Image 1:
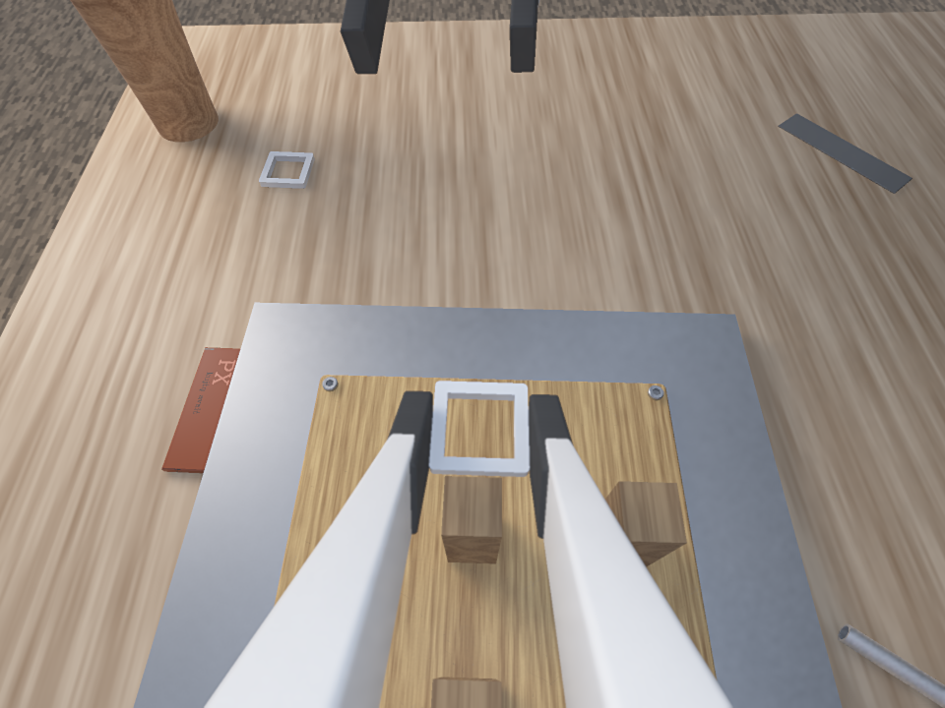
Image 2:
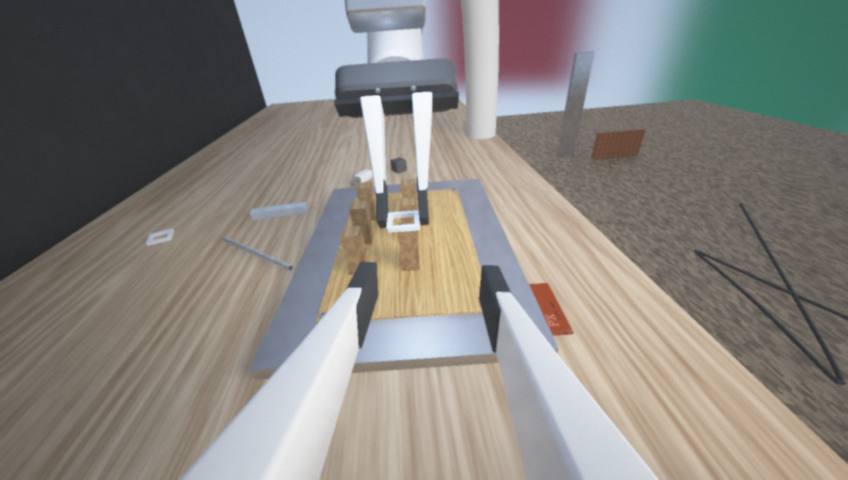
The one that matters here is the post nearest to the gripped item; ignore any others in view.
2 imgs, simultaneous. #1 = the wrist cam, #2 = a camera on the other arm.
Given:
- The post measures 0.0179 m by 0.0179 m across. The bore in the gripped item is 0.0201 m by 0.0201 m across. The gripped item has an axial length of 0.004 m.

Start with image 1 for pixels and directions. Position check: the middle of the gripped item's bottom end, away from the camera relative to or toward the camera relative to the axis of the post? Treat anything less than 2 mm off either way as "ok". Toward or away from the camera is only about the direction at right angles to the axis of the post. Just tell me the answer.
away
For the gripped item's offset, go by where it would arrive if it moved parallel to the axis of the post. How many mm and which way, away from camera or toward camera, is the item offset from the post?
18.2 mm away from the camera.
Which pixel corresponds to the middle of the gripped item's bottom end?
(480, 430)
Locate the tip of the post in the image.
(472, 505)
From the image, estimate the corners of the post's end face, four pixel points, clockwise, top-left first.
(444, 475), (502, 477), (501, 537), (441, 535)
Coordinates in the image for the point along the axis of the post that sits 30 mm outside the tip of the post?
(472, 474)
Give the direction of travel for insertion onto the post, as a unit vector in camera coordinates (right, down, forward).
[0.00, 0.51, 0.86]
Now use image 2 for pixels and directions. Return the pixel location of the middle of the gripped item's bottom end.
(403, 223)
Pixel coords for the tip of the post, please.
(407, 227)
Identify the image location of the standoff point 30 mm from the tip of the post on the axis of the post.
(404, 198)
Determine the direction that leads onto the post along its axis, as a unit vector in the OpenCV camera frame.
[0.06, 0.83, 0.55]
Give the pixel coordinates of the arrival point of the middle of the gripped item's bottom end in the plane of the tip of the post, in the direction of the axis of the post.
(405, 237)
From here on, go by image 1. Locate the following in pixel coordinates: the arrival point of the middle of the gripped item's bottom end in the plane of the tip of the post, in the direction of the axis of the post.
(479, 448)
